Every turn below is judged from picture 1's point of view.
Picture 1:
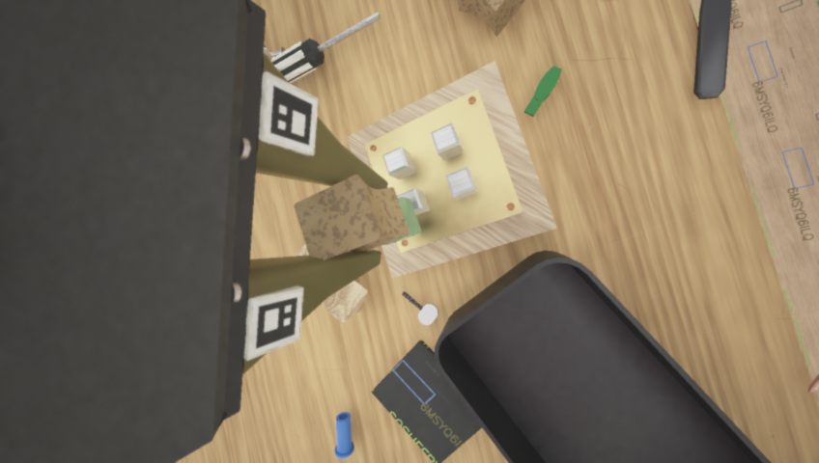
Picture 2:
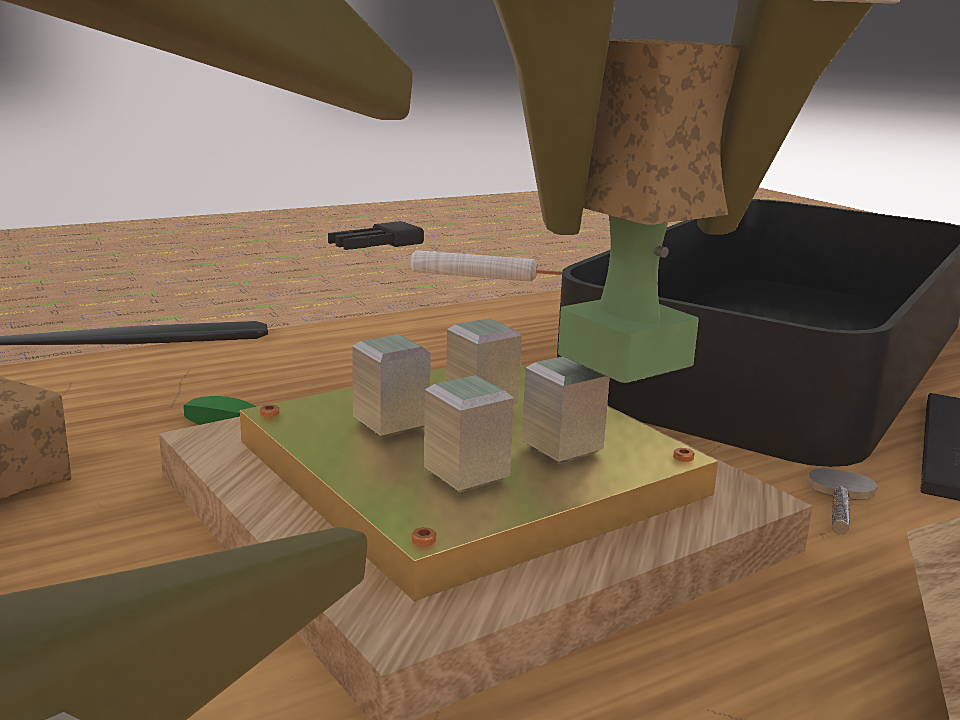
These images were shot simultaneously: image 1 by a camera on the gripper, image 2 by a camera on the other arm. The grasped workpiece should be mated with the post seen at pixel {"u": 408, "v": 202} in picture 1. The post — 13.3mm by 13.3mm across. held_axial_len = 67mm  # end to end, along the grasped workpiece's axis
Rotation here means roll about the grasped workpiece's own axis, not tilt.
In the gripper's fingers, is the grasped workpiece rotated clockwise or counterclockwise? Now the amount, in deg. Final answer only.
Counterclockwise, 26.1°

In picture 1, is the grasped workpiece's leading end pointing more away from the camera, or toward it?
Away
